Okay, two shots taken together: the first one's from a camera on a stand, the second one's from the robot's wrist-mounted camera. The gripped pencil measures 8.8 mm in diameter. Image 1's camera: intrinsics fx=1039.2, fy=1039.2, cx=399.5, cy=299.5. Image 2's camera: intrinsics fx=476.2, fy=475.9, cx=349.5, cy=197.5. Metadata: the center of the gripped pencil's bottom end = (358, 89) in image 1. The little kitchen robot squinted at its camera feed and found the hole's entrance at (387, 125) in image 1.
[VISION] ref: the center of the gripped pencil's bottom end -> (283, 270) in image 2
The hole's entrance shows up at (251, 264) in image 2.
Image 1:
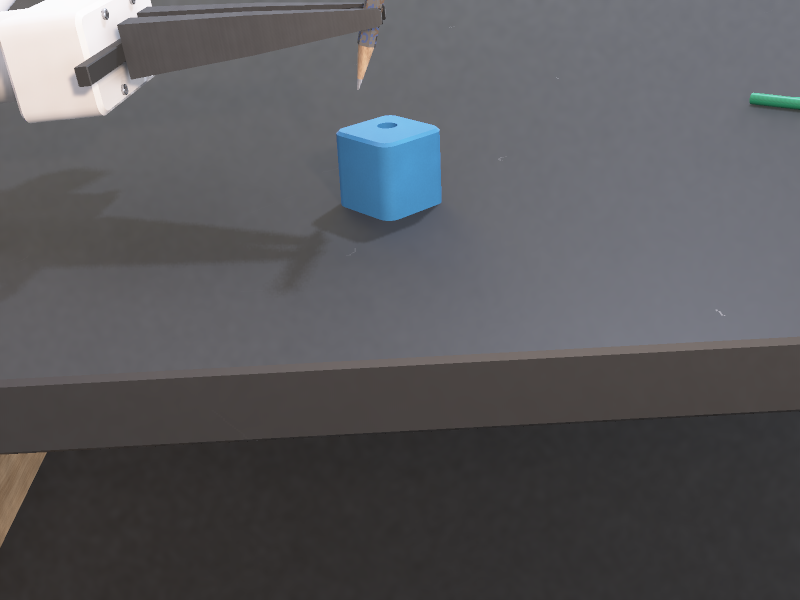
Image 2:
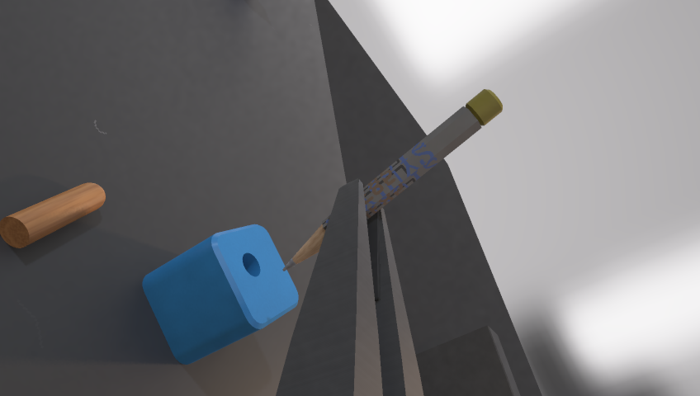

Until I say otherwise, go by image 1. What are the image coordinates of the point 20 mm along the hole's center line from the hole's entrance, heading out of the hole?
(384, 82)
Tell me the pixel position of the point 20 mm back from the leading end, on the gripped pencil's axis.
(366, 46)
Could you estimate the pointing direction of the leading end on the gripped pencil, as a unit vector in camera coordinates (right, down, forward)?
[-0.20, 0.89, 0.41]
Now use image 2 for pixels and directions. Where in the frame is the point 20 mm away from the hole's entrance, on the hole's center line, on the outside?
(294, 240)
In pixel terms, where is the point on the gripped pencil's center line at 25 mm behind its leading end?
(340, 223)
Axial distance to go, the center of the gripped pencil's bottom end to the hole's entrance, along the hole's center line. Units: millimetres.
16.6 mm
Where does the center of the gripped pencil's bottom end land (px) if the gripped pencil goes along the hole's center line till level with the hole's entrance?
(245, 290)
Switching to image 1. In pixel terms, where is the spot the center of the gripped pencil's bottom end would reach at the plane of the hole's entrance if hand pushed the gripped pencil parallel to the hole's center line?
(360, 125)
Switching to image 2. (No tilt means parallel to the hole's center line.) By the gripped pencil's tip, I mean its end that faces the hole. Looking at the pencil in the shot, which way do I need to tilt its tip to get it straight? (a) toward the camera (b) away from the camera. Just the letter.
b
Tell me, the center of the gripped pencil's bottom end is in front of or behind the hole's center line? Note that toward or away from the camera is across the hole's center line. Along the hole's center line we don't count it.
In front
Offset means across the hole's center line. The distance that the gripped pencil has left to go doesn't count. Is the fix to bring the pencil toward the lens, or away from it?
Away from the lens, 10.6 mm.
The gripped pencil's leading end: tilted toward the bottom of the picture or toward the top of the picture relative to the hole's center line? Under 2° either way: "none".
Down
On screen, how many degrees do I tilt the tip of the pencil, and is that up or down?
10°, up
